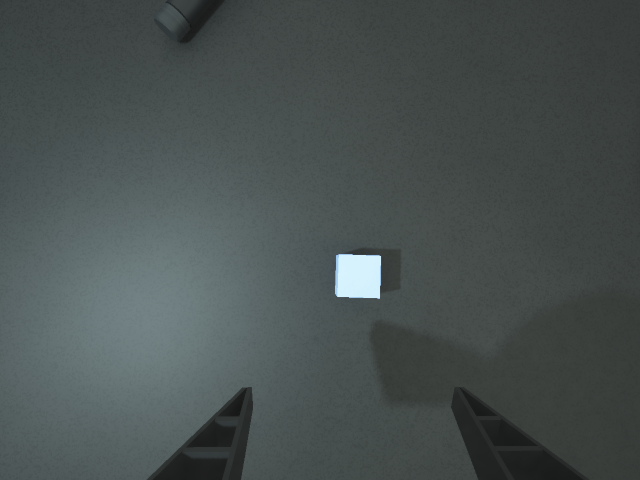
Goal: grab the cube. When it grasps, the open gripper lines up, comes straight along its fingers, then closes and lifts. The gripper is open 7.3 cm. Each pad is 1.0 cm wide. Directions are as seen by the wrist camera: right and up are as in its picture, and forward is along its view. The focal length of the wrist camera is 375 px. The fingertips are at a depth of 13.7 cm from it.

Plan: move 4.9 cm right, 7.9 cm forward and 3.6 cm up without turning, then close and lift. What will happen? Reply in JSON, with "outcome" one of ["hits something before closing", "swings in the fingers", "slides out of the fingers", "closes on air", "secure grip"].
{"outcome": "hits something before closing"}

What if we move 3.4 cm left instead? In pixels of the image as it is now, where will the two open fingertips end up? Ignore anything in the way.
[157, 397] and [358, 397]

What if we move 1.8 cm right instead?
[302, 397] and [502, 397]

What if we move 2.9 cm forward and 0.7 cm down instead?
[264, 386] and [429, 386]

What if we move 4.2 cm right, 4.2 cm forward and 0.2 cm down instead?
[356, 365] and [509, 365]
